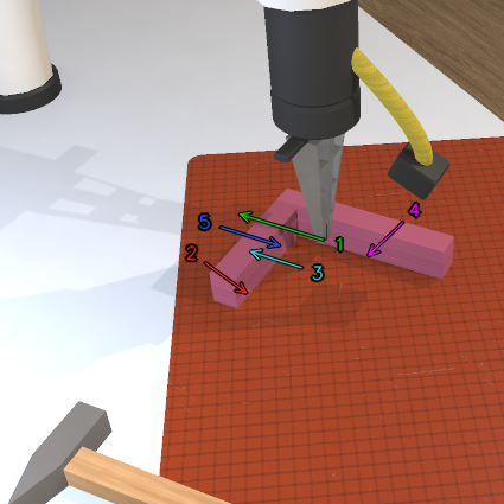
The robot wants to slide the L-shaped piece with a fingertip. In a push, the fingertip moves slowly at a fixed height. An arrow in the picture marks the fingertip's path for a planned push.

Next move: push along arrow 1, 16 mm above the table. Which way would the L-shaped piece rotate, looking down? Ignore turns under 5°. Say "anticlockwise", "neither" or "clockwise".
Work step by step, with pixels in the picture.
The push goes from (323, 239) to (240, 214).
In the picture, it goes mostly left.
The center of mass is at (321, 240).
The push's line passes through the center of mass.
Pushing left, through the center of mass, slides it with almost no turn.
Answer: neither
